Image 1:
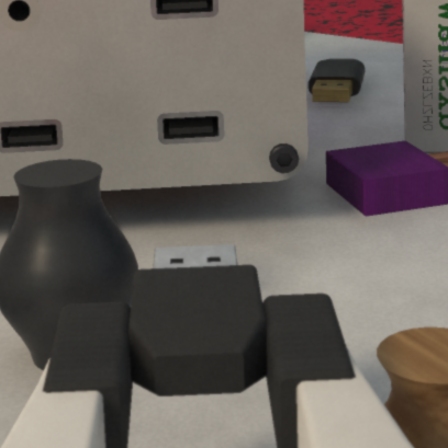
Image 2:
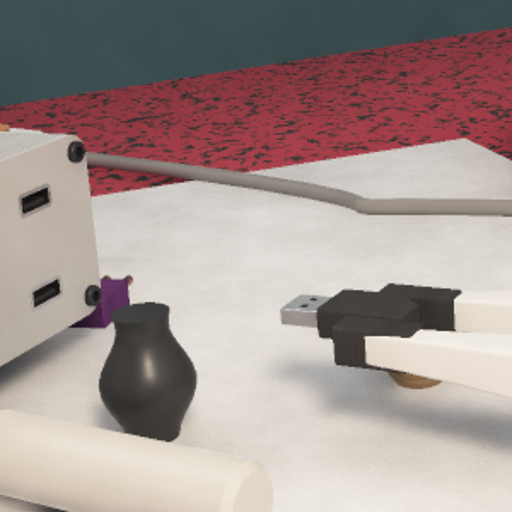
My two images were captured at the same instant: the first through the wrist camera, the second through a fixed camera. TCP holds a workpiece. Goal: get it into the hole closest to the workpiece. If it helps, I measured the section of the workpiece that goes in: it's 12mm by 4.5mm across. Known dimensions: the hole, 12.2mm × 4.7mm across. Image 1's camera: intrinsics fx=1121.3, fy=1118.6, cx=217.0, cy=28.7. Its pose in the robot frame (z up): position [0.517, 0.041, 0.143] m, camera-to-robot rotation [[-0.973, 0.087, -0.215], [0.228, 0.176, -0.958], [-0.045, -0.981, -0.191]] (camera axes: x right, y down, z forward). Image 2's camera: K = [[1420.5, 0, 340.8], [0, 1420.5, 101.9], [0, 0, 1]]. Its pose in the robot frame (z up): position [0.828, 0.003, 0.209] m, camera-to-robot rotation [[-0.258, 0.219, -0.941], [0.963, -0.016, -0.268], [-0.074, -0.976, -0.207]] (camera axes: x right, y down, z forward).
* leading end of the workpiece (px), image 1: (195, 259)
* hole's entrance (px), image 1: (190, 127)
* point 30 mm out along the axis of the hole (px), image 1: (192, 170)
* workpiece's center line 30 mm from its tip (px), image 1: (198, 354)
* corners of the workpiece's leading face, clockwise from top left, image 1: (154, 247), (235, 243), (236, 272), (155, 275)
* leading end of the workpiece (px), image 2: (290, 309)
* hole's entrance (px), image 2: (46, 292)
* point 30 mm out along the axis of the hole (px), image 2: (131, 302)
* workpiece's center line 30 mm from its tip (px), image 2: (393, 319)
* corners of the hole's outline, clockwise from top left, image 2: (32, 292), (58, 278), (60, 293), (34, 307)
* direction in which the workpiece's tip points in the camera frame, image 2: [-0.89, -0.02, 0.45]
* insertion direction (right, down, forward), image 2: [-0.89, -0.03, 0.45]
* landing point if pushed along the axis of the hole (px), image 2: (45, 283)
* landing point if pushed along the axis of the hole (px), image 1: (189, 114)

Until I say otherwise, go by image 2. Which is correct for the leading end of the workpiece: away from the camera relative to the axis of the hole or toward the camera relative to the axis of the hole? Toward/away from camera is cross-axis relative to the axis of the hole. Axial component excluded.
toward

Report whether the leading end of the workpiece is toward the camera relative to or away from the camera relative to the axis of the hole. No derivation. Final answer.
toward

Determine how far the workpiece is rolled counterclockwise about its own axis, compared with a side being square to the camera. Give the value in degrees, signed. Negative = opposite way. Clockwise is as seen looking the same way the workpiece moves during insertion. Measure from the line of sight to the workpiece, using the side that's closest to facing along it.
22

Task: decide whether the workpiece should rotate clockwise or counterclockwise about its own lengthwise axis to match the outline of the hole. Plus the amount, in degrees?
counterclockwise, 1 degree
